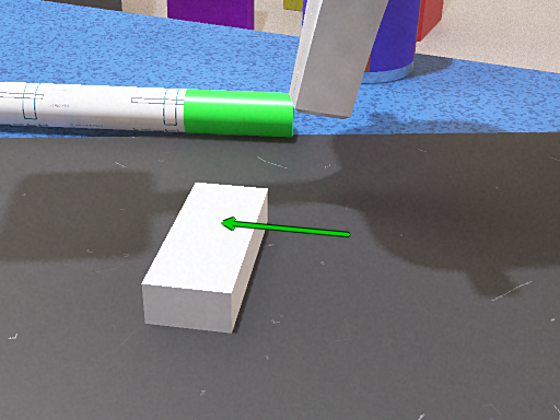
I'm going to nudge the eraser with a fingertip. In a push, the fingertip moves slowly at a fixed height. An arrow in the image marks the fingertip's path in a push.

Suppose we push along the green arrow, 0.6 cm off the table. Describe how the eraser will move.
It slides, and turns counterclockwise by about 30° (seen from above).
